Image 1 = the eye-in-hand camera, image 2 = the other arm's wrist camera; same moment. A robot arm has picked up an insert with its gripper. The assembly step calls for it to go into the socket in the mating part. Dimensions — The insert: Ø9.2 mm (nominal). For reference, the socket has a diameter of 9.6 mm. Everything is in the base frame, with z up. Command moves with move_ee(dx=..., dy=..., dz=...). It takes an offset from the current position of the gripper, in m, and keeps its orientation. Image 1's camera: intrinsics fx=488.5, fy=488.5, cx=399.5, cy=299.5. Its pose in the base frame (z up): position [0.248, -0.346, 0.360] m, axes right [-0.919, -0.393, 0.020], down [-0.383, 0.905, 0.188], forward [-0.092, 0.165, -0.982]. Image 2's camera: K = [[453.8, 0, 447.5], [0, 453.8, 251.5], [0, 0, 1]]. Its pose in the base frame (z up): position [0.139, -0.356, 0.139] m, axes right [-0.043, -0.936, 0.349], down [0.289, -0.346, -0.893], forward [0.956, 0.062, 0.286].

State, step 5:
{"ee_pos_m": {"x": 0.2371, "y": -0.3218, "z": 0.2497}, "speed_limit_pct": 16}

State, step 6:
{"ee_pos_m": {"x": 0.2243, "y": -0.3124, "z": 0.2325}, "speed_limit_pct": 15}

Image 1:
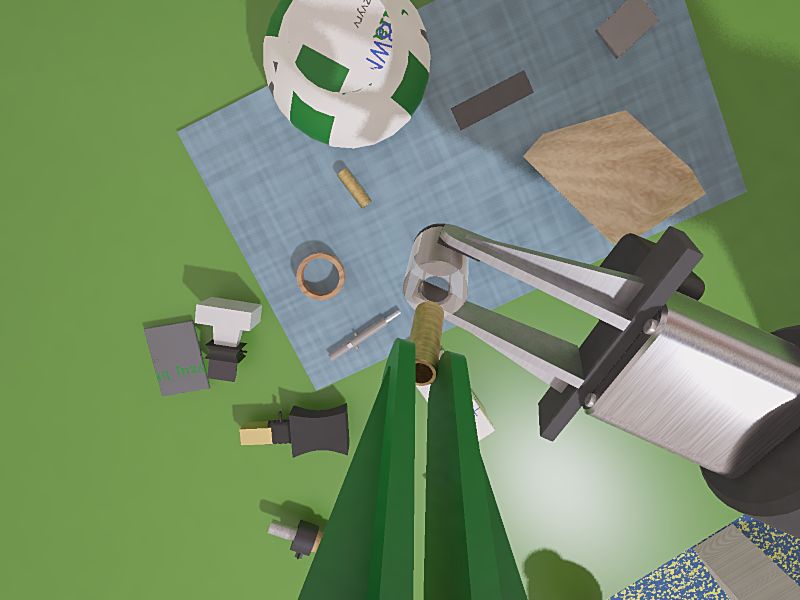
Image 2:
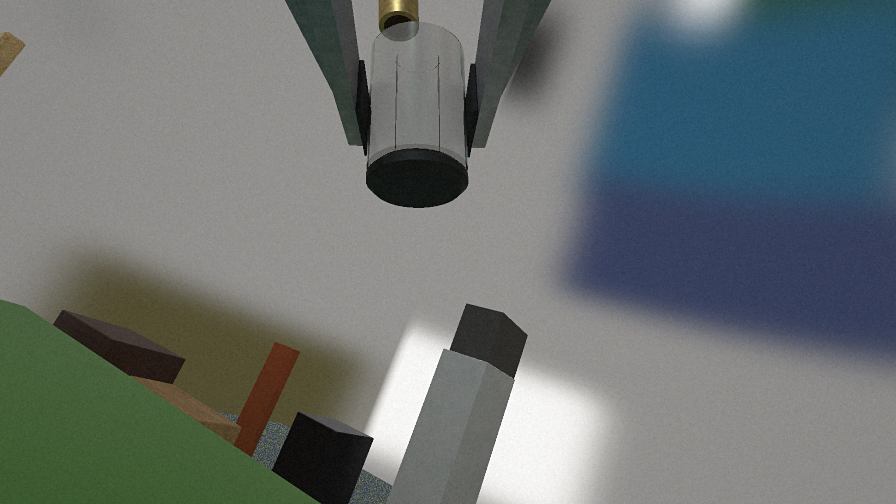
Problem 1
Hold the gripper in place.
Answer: move_ee(dx=0.0000, dy=0.0000, dz=0.0000)
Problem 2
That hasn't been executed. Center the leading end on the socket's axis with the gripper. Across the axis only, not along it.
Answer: move_ee(dx=0.0005, dy=-0.0040, dz=0.0016)
